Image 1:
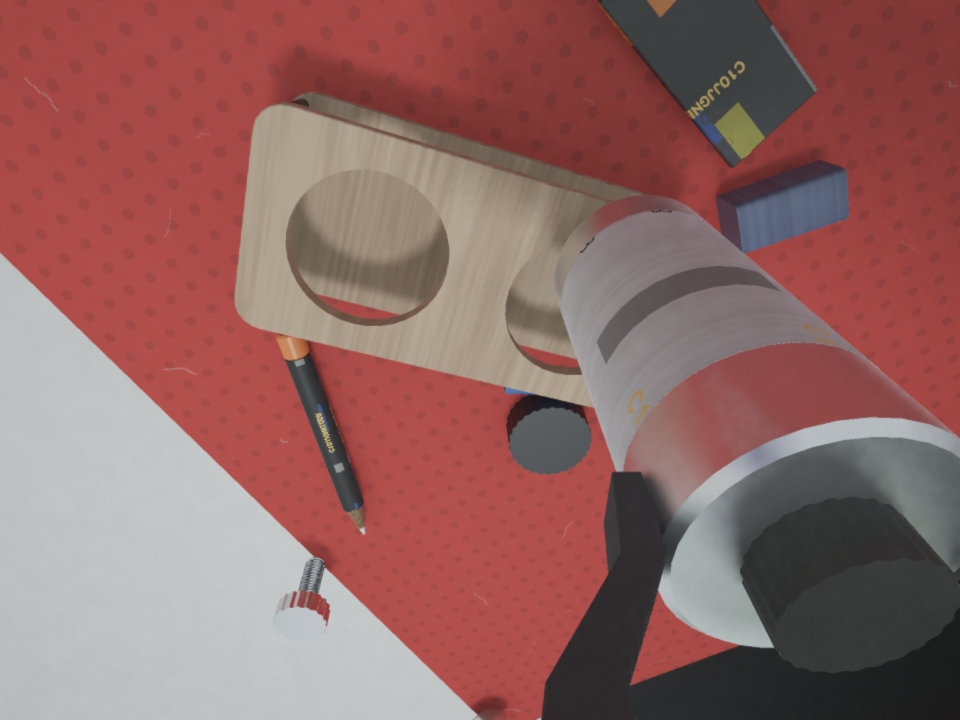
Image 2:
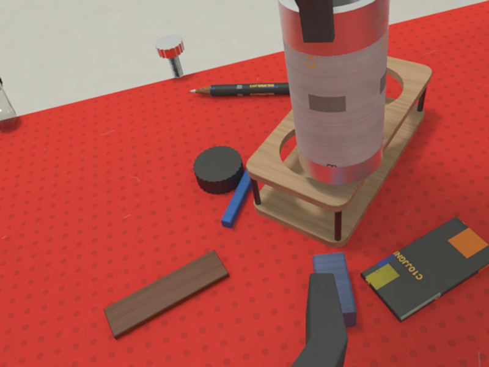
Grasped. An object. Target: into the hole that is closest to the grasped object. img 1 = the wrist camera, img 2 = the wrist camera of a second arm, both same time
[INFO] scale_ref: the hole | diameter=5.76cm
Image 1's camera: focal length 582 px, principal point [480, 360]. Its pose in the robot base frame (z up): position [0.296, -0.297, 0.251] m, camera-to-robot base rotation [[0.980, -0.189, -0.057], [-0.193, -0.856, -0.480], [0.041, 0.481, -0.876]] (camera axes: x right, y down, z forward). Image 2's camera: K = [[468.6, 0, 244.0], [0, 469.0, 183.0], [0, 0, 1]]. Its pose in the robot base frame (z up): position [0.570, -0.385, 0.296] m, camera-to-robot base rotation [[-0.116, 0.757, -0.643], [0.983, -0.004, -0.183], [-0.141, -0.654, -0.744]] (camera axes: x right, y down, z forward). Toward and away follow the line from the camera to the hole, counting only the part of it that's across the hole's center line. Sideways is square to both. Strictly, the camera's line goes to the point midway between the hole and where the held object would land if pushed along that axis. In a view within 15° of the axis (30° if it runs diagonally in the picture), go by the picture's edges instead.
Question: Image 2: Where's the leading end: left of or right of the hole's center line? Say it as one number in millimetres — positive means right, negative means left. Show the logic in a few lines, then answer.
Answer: Leading end at [340, 155], hole at [318, 148]
Gap along the axis ≈ 10.5 mm
Pushed straight in, it lands at [339, 166]
Its miss has a component of 21.3 px right
Scale that way ≈ 1.42 px/mm
Offset = 21.3 / 1.42 = 15.0 mm
=> +15.0
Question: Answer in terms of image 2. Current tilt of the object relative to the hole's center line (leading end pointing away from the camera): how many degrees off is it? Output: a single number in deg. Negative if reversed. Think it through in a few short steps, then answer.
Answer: Leading end at [340, 155]
50 mm back along its center line: [337, 97]
If it were straight, that would be at [341, 98]
The difference has a component of 0.6 px farther from the camera
At about 1.06 px/mm, that's 0.6 / 1.06 = 0.6 mm
Its rear end leans asin(0.6 / 50) = 1° that way, so its leading end points closer to the camera
=> -1
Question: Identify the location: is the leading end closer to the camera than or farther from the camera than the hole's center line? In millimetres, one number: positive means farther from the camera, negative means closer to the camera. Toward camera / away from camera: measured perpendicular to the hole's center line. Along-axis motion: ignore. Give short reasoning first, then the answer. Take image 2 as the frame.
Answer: Image 2: leading end at [340, 155], hole at [318, 148]
Image 1: leading end at [632, 273], hole at [580, 309]
Let g be the gap along the axis, d the offset away from image 2's camera, and s the offset to the right in image 2
s ≈ 15.0 mm
In image 2 it looks -5.7 mm out along the axis: 0.71 g + 0.71 d - 0.02 s = -5.7
In image 1 it looks 21.6 mm across the axis (right is positive): -0.96 d + 0.27 s = 21.6
Solving: g = 10.7 mm, d = -18.3 mm
=> -18.3
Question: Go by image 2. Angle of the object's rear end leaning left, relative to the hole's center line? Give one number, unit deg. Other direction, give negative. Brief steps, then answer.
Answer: Leading end at [340, 155]
50 mm back along its center line: [337, 97]
If it were straight, that would be at [341, 98]
The difference has a component of 3.6 px left
At about 1.69 px/mm, that's 3.6 / 1.69 = 2.1 mm
Its rear end leans asin(2.1 / 50) = 2° that way, so its leading end points right
=> +2
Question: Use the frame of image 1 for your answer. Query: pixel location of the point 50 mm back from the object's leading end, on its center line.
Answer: [680, 344]
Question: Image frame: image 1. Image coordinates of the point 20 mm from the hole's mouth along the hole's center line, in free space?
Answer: [591, 333]
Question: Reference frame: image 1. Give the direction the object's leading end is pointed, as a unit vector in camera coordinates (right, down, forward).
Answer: [-0.04, -0.52, 0.85]
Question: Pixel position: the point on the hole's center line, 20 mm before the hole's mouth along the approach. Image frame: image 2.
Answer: [317, 128]
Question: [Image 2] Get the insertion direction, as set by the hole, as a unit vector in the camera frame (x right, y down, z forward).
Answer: [0.14, 0.65, 0.74]
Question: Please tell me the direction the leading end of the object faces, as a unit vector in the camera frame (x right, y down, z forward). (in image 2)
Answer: [0.18, 0.66, 0.73]
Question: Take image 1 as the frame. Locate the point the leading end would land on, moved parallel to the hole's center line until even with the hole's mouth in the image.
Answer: [625, 262]
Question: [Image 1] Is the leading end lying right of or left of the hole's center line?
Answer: right
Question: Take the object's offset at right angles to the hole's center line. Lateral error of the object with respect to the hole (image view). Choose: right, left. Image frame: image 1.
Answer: Right
